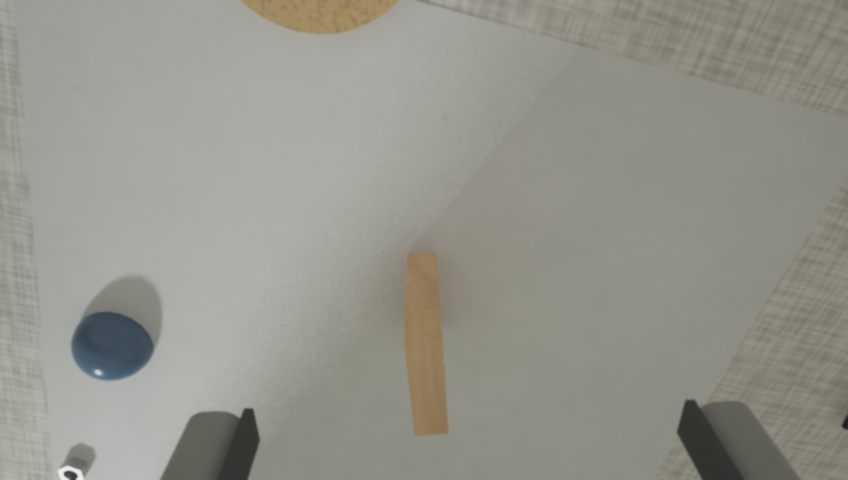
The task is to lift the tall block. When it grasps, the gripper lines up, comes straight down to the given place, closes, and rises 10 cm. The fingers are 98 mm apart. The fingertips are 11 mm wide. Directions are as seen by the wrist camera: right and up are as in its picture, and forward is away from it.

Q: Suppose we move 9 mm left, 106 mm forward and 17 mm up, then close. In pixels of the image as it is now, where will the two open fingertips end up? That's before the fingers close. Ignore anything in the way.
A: [311, 299] and [543, 295]

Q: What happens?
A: It's held firmly, and lifts cleanly.
